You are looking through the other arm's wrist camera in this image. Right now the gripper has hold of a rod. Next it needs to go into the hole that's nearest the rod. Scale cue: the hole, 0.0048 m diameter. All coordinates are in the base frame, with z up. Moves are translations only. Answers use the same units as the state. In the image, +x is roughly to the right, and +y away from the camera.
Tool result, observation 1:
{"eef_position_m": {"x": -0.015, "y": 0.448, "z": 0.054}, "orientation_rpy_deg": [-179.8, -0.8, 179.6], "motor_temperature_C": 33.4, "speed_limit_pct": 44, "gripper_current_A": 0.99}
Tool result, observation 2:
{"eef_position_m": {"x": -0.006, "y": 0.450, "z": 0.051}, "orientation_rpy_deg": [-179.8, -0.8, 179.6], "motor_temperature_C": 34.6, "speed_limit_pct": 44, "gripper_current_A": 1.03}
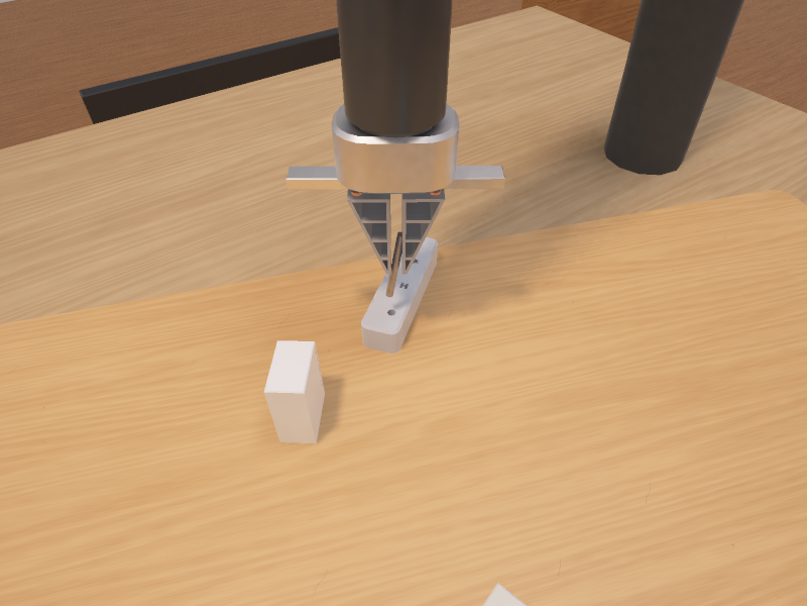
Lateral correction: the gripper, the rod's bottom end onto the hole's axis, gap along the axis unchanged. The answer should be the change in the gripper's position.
{"x": 0.001, "y": 0.000, "z": 0.000}
